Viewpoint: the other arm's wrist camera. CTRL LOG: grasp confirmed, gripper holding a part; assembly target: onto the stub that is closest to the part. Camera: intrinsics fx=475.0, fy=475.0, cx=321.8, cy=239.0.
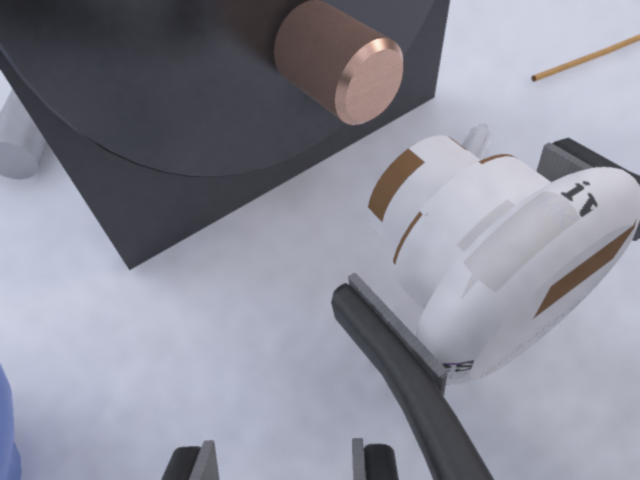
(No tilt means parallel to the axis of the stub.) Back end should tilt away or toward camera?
away

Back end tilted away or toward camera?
toward

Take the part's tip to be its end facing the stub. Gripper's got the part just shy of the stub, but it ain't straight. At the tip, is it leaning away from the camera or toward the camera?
Away

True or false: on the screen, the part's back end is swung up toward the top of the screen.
False

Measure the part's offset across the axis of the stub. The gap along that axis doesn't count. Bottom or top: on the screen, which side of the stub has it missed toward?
bottom

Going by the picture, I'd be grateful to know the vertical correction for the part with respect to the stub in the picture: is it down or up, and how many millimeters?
Up, 15 mm
